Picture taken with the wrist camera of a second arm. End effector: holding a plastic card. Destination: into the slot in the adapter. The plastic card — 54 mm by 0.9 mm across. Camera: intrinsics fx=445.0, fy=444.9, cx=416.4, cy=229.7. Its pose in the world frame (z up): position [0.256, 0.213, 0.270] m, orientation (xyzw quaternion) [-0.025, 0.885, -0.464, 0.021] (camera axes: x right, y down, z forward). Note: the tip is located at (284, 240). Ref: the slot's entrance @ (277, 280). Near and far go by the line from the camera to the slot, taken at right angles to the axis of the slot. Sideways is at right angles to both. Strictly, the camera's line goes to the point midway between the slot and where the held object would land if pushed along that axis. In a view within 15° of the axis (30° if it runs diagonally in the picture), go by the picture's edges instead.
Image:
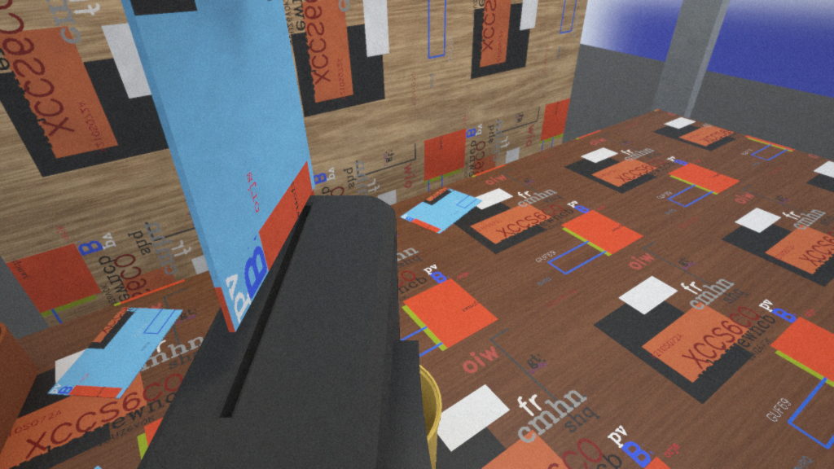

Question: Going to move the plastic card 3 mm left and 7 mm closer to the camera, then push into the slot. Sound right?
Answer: Not yet. Swing the plastic card's tail end 7° closer to the camera, pivoting on its tip. Then make that move, and guide it straight in.
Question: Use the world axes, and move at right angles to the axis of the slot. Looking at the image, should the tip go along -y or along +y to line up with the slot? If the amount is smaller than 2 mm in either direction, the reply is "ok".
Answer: +y
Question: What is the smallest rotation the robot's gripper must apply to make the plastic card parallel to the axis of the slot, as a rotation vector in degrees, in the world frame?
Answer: [-6, -3, 0]
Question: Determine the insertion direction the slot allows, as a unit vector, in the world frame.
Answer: [0.01, 0.00, -1.00]
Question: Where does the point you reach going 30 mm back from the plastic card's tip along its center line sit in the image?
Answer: (248, 80)
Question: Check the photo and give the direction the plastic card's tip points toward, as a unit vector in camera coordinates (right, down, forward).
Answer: [0.05, 0.88, 0.47]
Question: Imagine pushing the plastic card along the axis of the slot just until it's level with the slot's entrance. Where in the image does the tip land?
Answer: (287, 253)
